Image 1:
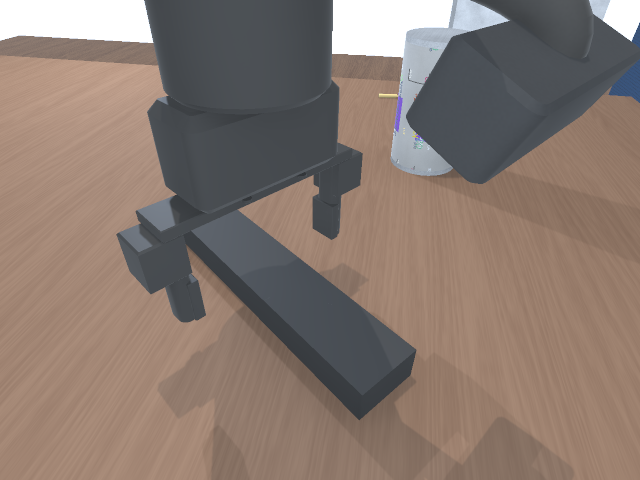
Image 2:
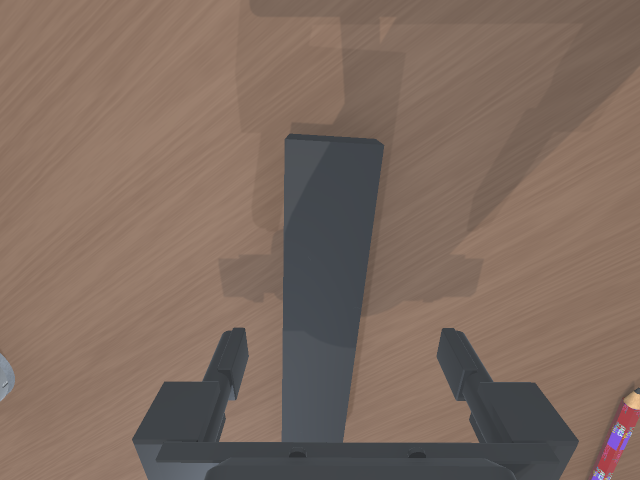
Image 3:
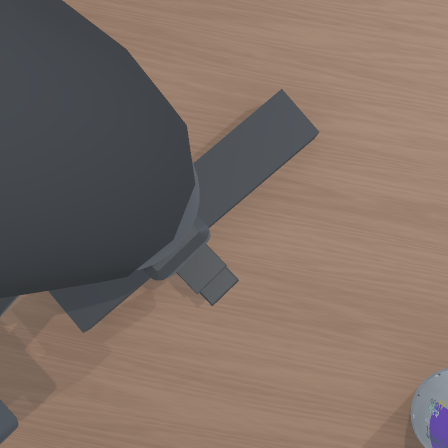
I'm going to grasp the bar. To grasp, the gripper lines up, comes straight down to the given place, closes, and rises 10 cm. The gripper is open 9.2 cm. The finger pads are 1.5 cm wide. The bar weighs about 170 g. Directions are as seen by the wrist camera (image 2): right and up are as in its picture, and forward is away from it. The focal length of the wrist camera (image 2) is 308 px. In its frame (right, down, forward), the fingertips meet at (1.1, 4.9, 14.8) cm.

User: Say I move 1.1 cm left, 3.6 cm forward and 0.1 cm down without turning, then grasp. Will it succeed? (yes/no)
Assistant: yes

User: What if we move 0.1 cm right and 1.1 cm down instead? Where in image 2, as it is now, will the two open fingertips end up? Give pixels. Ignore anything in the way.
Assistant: (248, 365) and (440, 366)
